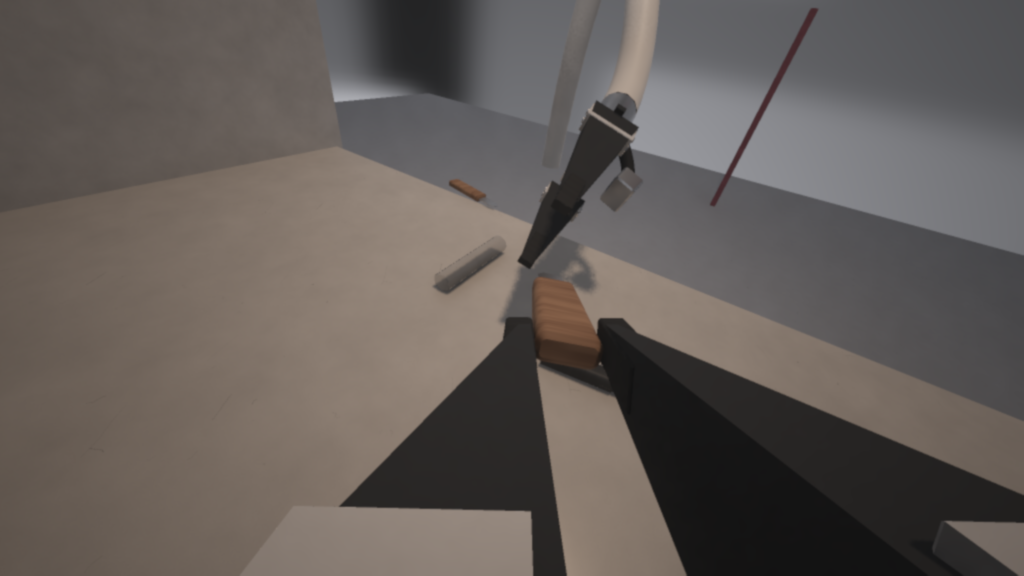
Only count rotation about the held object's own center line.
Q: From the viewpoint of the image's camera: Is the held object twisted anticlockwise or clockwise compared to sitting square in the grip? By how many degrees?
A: 11° clockwise
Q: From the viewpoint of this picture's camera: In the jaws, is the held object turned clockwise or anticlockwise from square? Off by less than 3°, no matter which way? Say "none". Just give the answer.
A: clockwise
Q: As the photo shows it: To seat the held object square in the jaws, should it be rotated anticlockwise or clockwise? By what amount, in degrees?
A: 11° anticlockwise
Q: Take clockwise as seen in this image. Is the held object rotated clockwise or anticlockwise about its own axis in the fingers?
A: clockwise
